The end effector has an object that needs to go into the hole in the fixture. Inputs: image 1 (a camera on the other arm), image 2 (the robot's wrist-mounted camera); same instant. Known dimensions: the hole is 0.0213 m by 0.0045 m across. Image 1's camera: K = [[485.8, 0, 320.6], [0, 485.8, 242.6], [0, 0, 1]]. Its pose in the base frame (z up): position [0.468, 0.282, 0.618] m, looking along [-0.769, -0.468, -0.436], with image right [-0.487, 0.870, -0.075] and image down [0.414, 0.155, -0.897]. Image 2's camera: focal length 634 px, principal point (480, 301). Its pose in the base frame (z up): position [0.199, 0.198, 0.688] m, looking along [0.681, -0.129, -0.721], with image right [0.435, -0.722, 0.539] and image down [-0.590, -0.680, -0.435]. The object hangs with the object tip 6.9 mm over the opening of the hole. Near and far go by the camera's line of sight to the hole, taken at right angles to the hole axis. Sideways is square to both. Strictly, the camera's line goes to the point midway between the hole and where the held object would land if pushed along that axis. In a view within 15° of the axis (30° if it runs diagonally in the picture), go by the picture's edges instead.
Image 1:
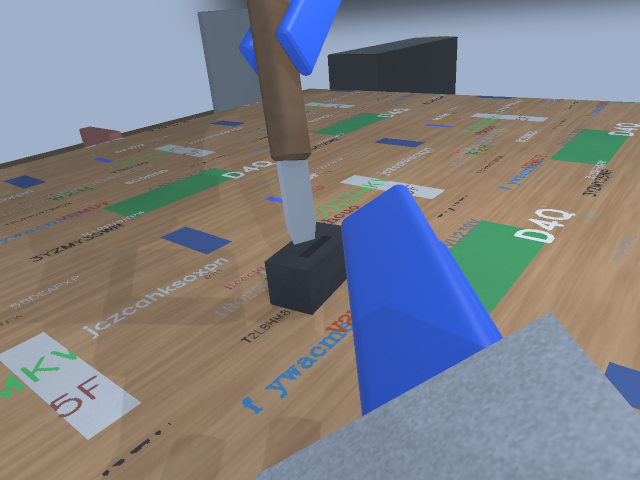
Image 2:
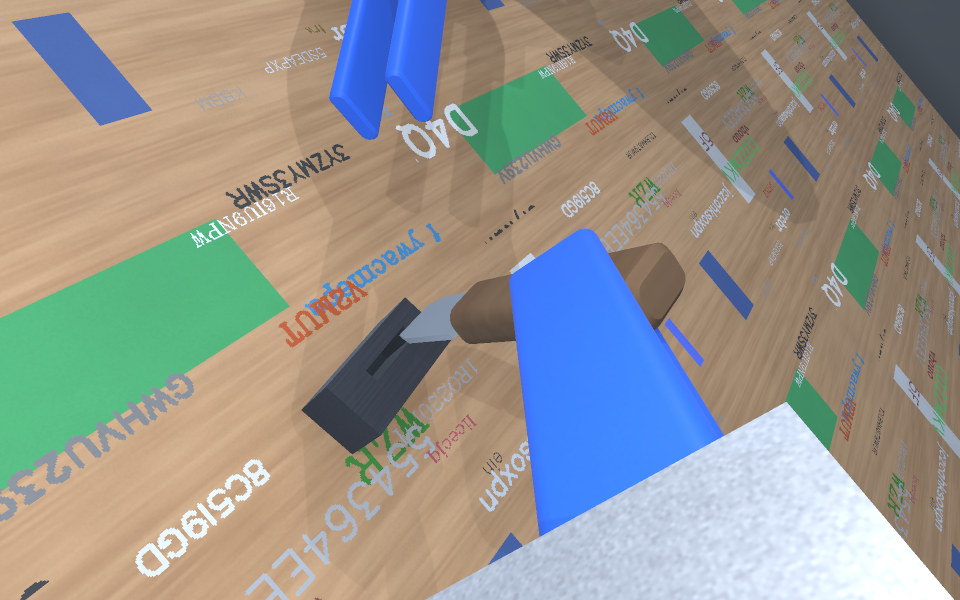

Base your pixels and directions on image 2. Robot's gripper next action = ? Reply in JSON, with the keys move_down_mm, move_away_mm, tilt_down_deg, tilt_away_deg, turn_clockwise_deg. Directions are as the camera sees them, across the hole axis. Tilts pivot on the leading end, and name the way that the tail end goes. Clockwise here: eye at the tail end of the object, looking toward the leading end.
{"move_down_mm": 2.3, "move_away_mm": -9.6, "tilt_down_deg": -15, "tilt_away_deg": 14, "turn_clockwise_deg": -1}

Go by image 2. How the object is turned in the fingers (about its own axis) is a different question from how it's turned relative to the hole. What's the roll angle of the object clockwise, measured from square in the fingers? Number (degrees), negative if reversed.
0
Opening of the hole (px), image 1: (315, 246)
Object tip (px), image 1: (304, 241)
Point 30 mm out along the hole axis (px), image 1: (309, 179)
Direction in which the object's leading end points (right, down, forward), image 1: [0.15, 0.98, 0.10]
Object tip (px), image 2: (414, 321)
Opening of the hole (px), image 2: (390, 352)
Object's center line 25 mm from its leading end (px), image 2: (457, 315)
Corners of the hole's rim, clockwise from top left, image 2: (403, 326), (413, 335), (377, 380), (365, 370)
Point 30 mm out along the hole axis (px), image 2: (438, 311)
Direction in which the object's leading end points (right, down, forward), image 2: [-0.56, 0.10, 0.82]
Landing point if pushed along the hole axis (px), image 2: (404, 330)
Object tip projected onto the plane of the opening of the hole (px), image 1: (306, 256)

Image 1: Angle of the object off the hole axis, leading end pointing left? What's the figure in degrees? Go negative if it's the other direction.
-3

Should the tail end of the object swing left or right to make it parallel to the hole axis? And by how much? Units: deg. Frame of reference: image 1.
3° right

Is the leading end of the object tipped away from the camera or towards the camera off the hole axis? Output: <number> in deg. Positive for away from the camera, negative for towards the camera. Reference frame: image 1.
-20
